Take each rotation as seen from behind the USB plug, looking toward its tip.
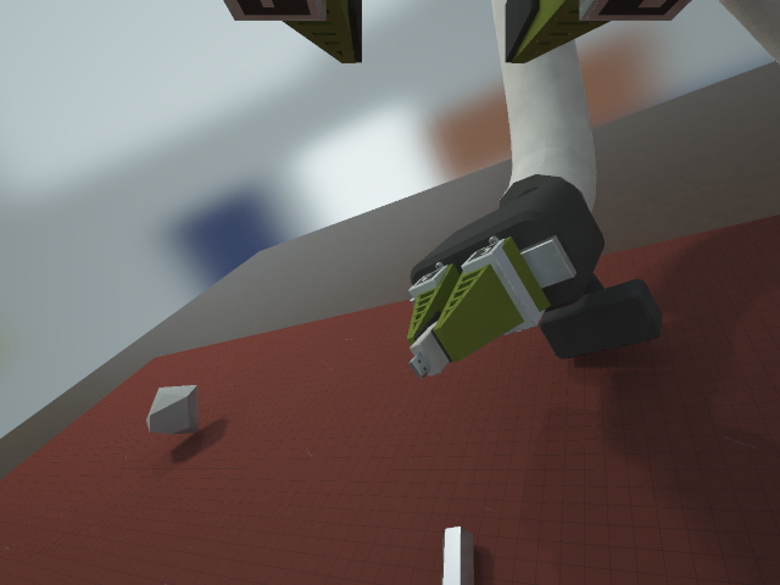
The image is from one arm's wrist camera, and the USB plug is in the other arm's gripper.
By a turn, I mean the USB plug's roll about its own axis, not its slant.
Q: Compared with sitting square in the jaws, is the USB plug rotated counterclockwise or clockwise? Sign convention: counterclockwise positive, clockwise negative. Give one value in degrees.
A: -5.1
